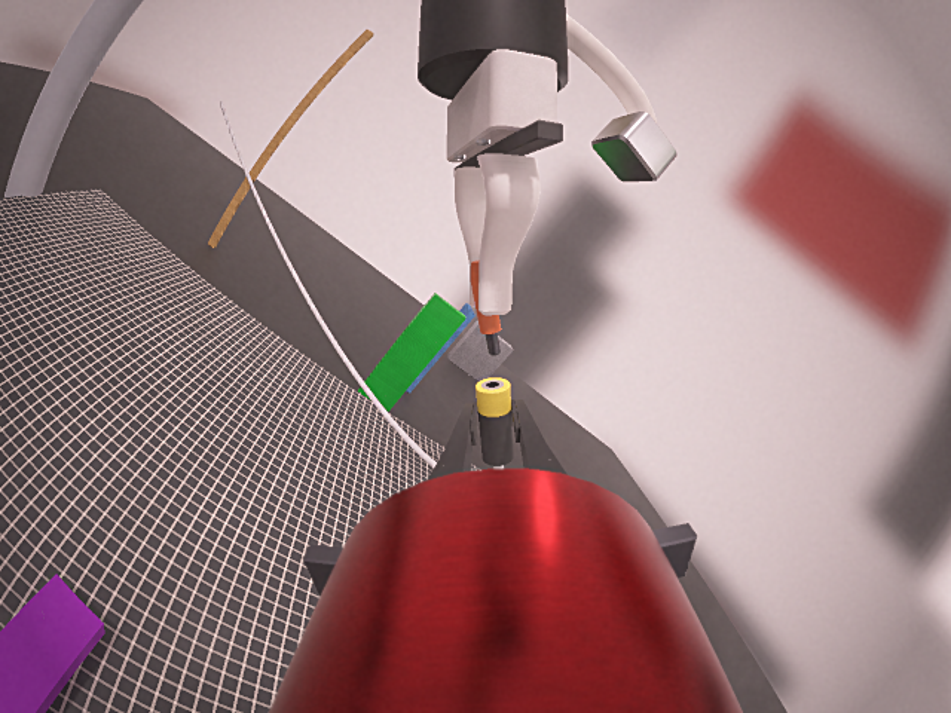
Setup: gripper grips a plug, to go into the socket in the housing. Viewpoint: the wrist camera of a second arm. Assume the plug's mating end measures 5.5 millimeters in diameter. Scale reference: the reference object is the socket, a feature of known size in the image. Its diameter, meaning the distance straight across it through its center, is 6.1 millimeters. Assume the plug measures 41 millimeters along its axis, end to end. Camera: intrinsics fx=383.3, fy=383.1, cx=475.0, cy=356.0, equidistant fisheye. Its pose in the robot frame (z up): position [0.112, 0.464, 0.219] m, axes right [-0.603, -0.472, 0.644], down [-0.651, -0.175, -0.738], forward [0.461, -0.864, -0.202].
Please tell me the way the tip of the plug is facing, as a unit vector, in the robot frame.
[-0.54, -0.56, -0.63]
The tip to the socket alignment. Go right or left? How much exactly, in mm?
left, 2.0 mm
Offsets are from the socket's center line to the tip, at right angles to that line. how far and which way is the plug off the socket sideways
2.0 mm right
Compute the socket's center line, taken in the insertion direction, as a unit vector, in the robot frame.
[-0.49, -0.52, -0.70]
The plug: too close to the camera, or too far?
Too far
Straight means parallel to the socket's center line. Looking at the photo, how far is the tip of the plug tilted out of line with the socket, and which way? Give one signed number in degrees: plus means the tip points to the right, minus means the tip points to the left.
6°
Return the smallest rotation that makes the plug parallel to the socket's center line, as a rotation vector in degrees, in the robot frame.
[4, -4, 0]
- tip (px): [495, 353]
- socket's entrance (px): [492, 384]
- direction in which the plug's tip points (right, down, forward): [0.18, 0.91, 0.36]
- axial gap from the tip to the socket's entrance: 12.5 mm
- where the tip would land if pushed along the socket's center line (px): [496, 379]
